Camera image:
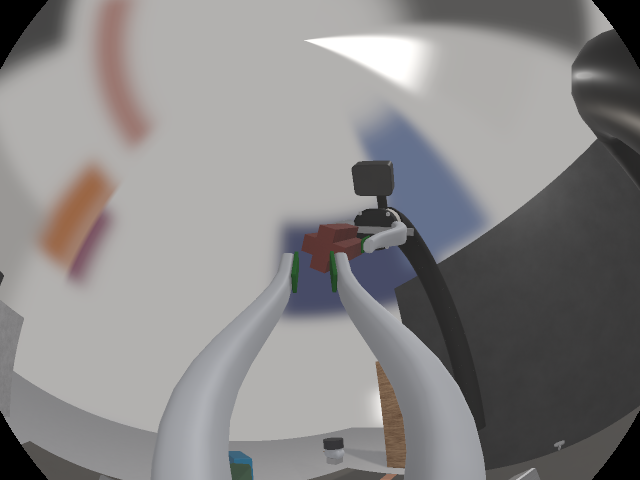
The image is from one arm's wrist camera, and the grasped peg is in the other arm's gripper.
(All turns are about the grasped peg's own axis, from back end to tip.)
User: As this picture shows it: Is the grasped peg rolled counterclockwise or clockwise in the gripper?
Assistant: Clockwise

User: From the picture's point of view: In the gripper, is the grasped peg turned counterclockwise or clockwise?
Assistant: Clockwise

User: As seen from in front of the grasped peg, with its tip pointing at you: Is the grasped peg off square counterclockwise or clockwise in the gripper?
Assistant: Clockwise

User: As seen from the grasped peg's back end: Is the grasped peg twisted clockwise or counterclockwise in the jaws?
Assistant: Counterclockwise
